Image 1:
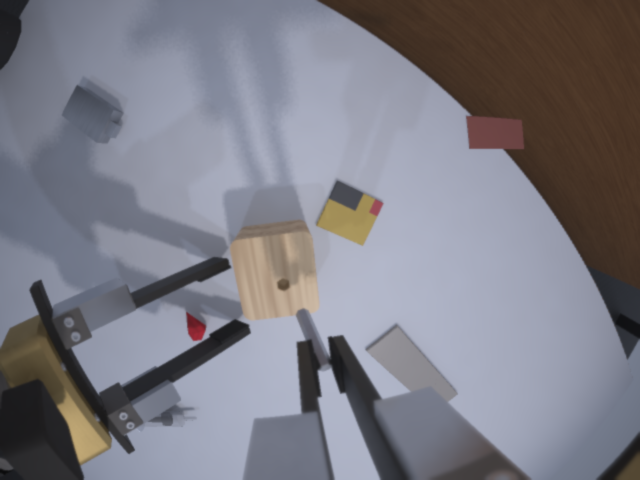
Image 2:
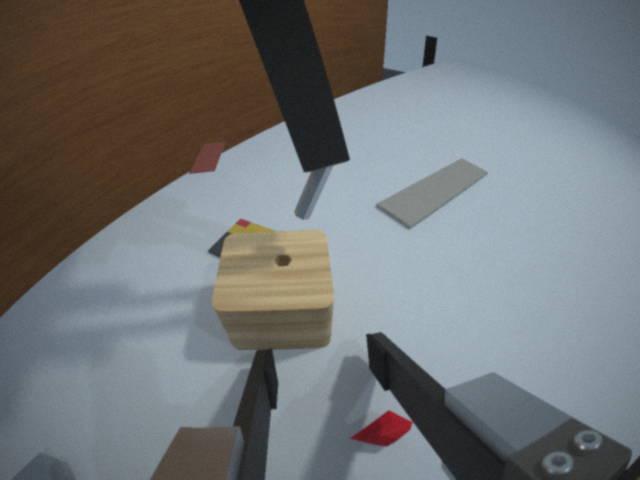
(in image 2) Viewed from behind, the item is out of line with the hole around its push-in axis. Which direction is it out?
Clockwise
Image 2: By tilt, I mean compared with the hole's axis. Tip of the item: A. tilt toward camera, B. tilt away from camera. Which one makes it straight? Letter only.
B
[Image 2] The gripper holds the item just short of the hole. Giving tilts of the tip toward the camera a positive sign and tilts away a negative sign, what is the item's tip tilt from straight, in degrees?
+11°
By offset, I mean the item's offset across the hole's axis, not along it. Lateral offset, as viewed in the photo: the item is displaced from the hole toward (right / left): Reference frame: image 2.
Right
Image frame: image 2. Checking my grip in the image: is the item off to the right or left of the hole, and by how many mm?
Right, 10 mm
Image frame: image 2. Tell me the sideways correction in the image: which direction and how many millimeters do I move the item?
Left, 10 mm
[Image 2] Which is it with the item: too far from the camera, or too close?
Too far from the camera, 8 mm.
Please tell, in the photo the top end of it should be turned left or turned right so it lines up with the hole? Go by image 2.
left
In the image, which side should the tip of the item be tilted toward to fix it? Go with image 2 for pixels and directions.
Right
